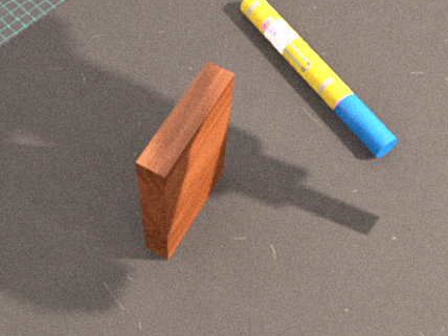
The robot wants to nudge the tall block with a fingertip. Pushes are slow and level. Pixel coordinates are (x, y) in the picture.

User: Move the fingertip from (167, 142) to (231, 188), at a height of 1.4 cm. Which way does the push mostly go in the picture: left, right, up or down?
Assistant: right

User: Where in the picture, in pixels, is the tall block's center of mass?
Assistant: (185, 169)

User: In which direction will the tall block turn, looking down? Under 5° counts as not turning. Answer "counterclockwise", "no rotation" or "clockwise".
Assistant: clockwise
